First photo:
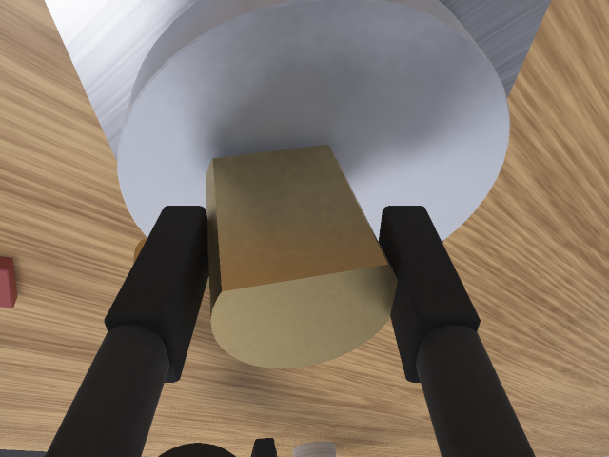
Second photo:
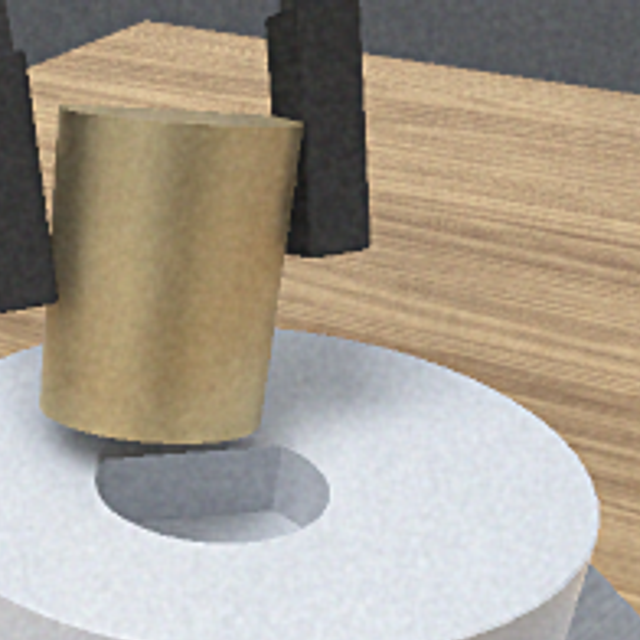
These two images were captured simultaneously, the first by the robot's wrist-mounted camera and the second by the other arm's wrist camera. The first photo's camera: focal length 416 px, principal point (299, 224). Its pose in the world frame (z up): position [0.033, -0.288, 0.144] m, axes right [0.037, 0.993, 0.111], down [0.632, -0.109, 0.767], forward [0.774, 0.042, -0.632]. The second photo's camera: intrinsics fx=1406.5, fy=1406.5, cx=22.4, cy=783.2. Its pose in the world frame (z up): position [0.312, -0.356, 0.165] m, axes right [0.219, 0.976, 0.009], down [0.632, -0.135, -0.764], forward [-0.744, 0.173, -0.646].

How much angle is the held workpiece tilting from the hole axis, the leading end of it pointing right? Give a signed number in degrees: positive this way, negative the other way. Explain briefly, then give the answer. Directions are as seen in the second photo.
Leading end at (149, 412)
30 mm back along its center line: (170, 212)
If it were straight, that would be at (163, 220)
The difference has a component of 5.1 px right
At about 6.78 px/mm, that's 5.1 / 6.78 = 0.8 mm
Its rear end leans asin(0.8 / 30) = 2° that way, so its leading end points left
So: -2
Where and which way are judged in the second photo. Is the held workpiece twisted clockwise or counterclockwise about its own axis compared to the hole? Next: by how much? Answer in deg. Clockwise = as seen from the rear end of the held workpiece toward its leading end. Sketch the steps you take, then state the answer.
Across its leading end, its midline runs from (42, 411) to (254, 413)
Matched to the hole, that would run from (42, 411) to (254, 413)
So it's rolled about 0°
So: 0 degrees
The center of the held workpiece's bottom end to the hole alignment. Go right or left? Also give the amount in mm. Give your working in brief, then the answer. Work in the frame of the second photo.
Leading end at (149, 412), hole at (211, 483)
Gap along the axis ≈ 4.4 mm
Pushed straight in, it lands at (147, 437)
Its miss has a component of 67.8 px left
Scale that way ≈ 6.36 px/mm
Offset = 67.8 / 6.36 = 10.7 mm
So: Right, 10.7 mm
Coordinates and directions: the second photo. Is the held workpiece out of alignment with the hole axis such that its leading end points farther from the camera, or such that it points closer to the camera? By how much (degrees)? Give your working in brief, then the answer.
If it were straight, the held workpiece would be seen about 65° from end-on
It's seen about 76° from end-on
Its rear end leans 76 - 65 = 11° farther from the camera, so its leading end points closer to the camera
So: Closer, 11 degrees
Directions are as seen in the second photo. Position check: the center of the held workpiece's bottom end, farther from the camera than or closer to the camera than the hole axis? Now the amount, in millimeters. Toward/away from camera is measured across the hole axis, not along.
Farther, 14.0 mm
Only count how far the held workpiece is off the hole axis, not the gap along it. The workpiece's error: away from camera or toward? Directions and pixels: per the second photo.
Away from the camera.
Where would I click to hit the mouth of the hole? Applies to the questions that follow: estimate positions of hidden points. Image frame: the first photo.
(295, 211)
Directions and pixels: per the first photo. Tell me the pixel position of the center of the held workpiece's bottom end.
(274, 184)
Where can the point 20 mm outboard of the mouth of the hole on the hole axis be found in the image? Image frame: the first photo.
(302, 266)
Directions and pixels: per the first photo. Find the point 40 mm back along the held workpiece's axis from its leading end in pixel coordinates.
(304, 301)
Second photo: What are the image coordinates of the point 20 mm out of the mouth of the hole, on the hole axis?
(225, 358)
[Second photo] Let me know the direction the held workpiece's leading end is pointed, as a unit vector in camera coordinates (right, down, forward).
[-0.06, 0.87, 0.49]
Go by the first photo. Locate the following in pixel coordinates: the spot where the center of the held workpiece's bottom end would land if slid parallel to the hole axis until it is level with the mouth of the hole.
(272, 173)
